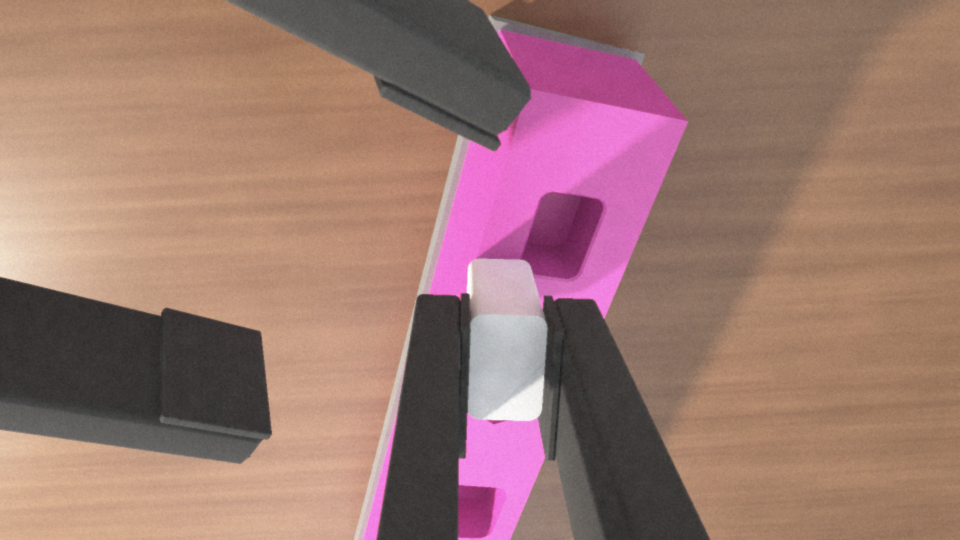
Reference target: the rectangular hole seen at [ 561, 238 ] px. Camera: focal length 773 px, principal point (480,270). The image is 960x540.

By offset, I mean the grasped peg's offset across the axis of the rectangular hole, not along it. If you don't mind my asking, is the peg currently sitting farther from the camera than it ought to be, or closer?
farther

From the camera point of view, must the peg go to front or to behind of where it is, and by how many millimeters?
To front, 8.6 mm

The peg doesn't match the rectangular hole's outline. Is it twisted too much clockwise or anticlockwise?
anticlockwise

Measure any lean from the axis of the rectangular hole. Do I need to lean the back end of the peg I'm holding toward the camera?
No.

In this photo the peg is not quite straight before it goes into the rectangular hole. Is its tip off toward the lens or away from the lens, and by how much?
Away from the lens, 18.1°

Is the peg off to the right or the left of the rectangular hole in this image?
The left
